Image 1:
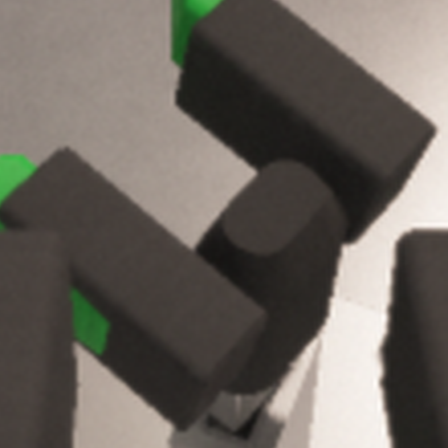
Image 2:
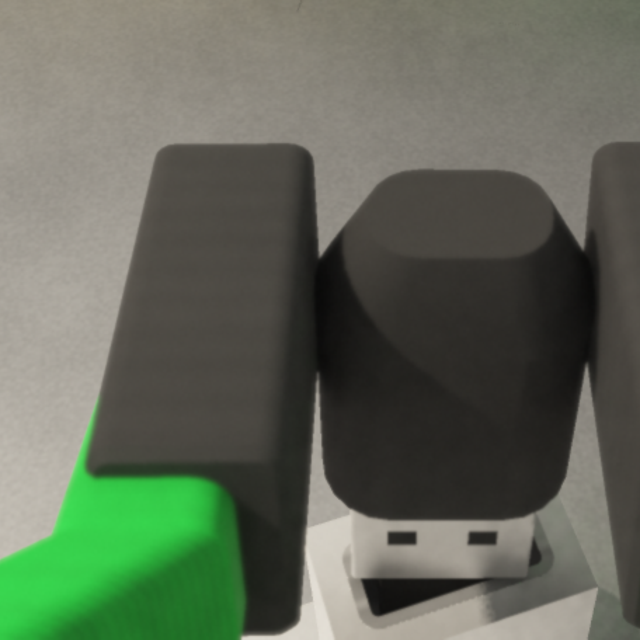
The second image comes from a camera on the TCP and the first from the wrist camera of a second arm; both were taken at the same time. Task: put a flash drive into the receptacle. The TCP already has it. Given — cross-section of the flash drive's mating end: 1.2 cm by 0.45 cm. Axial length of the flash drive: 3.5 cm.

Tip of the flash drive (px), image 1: x=254, y=379
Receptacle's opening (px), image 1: x=247, y=383
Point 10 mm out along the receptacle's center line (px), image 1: x=248, y=336
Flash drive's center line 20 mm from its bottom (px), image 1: x=264, y=291
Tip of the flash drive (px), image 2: x=439, y=549
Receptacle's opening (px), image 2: x=448, y=558
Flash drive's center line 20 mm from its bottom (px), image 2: x=449, y=383
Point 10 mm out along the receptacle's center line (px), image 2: x=449, y=490
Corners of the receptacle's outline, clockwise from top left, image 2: x=352, y=553, x=518, y=500, x=544, y=562, x=373, y=619
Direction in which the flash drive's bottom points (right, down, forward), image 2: [-0.04, 0.70, 0.71]
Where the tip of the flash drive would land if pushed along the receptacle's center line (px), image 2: x=439, y=552
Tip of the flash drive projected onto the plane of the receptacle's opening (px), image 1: x=254, y=381

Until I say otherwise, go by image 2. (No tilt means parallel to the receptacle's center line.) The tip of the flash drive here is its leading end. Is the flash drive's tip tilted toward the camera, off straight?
Yes.

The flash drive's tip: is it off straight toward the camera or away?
Toward, by 4°.

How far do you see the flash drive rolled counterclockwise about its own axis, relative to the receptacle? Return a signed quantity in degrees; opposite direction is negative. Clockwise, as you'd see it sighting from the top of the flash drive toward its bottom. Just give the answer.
-18

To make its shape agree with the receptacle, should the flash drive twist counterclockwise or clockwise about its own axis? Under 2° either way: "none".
Counterclockwise

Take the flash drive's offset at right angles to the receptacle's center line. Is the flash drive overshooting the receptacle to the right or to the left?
left

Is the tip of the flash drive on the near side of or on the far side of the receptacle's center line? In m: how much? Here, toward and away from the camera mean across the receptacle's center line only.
0.0004 m to the far side

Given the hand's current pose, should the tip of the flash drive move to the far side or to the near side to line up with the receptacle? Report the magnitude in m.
0.0004 m to the near side

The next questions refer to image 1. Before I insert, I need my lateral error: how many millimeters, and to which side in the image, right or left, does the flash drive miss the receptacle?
0.7 mm, right

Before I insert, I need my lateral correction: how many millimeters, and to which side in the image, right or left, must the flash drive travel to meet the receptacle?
0.7 mm, left
